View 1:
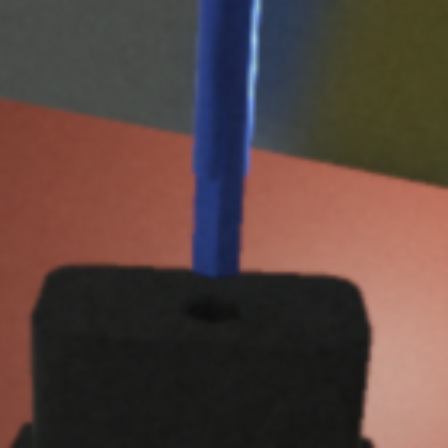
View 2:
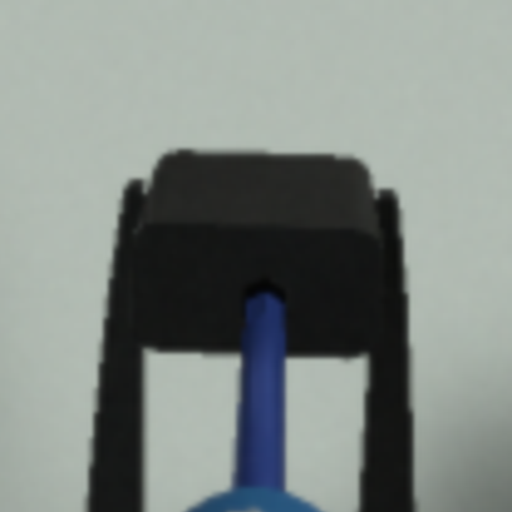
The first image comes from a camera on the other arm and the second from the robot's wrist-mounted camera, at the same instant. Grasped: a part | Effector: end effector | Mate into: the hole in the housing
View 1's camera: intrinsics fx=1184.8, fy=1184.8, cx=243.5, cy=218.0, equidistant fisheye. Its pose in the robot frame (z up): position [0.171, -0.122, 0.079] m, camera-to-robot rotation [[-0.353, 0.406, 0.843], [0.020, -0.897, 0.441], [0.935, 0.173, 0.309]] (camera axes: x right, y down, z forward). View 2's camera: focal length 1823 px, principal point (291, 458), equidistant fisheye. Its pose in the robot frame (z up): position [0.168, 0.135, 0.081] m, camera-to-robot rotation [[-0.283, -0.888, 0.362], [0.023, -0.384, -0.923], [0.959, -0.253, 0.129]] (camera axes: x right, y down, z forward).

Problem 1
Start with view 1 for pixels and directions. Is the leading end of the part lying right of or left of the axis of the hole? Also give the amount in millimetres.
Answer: 0 mm
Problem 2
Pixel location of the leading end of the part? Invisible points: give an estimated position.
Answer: (215, 270)
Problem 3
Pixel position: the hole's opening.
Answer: (213, 308)
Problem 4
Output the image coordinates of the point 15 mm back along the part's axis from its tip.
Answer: (222, 121)
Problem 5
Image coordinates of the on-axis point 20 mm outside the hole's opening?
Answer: (223, 111)
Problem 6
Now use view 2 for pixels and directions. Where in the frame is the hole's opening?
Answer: (265, 302)
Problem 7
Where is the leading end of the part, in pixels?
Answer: (264, 311)
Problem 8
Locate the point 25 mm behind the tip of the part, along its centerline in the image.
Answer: (262, 380)
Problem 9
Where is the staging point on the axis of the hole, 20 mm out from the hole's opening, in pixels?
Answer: (263, 353)
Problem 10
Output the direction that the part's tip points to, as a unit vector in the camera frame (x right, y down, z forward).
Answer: [0.00, -0.39, 0.92]
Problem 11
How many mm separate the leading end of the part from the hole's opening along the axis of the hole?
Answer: 4 mm
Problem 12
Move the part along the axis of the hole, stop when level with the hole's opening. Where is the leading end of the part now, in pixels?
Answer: (265, 302)
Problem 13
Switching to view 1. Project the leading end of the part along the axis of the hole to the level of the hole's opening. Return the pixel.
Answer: (213, 308)
